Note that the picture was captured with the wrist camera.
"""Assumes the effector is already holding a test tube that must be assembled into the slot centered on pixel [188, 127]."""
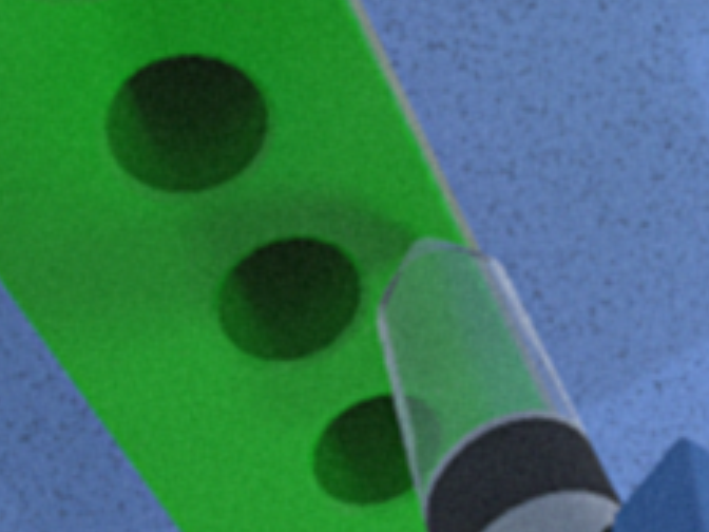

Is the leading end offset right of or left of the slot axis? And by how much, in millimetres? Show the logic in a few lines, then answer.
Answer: Leading end at (425,251), slot at (188,127)
Gap along the axis ≈ 3.3 mm
Pushed straight in, it lands at (421,239)
Its miss has a component of 210.4 px right
Scale that way ≈ 8.48 px/mm
Offset = 210.4 / 8.48 = 24.8 mm
Final answer: right, 24.8 mm
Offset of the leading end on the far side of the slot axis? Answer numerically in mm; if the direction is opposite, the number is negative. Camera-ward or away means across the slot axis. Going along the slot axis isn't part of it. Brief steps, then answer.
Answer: Leading end at (425,251), slot at (188,127)
Gap along the axis ≈ 3.3 mm
Pushed straight in, it lands at (421,239)
Its miss has a component of 157.9 px farther from the camera
Scale that way ≈ 7.3 px/mm
Offset = 157.9 / 7.3 = 21.6 mm
Final answer: +21.6
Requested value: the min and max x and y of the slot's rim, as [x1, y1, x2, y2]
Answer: [104, 56, 268, 196]
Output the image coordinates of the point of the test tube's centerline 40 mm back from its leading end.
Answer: (500,456)
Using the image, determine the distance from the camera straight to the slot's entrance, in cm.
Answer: 12.7 cm
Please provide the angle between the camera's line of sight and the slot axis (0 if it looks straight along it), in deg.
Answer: 21°
